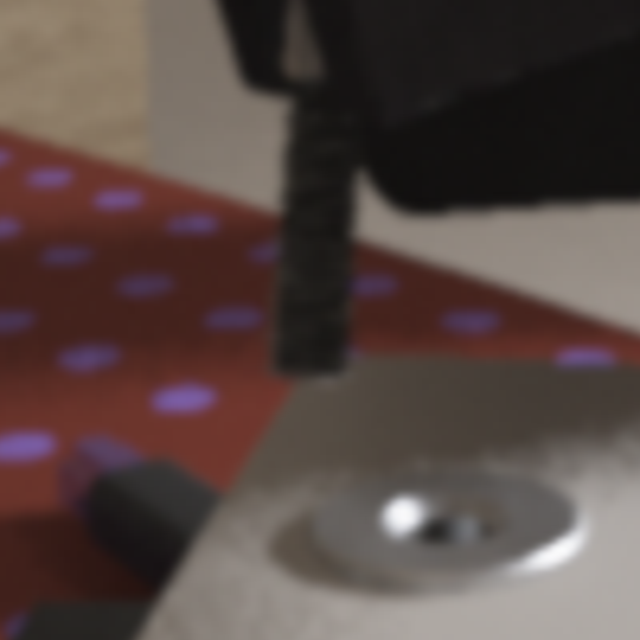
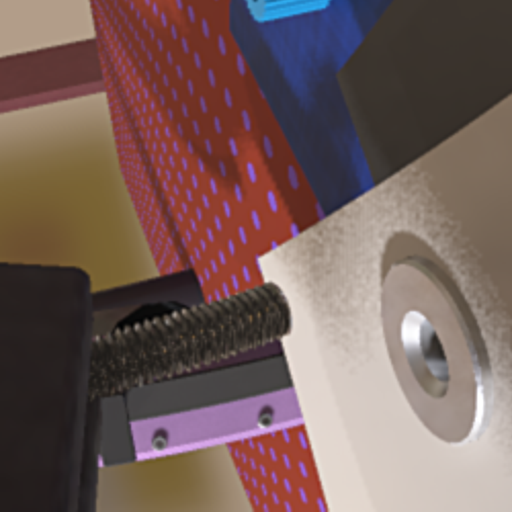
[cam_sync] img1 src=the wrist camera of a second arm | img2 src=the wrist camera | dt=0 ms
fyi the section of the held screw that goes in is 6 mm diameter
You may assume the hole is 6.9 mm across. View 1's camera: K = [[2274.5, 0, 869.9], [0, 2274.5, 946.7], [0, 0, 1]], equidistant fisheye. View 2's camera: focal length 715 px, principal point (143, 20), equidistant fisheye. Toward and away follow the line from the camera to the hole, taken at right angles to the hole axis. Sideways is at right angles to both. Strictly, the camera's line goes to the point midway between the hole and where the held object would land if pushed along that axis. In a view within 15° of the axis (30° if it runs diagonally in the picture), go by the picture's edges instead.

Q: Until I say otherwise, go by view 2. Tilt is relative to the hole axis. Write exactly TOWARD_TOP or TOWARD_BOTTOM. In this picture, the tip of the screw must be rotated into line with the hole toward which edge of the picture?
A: TOWARD_BOTTOM
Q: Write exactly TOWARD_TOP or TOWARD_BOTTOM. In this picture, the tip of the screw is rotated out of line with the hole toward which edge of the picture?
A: TOWARD_TOP
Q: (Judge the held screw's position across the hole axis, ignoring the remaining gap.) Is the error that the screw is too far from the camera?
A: Yes
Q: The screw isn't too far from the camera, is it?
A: Yes, it is.
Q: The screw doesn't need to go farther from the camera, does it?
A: No, it doesn't.
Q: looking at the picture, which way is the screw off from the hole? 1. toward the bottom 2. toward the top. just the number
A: 2
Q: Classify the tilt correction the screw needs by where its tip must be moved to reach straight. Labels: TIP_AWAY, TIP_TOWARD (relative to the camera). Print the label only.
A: TIP_TOWARD
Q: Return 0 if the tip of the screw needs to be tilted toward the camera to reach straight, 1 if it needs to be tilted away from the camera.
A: 0
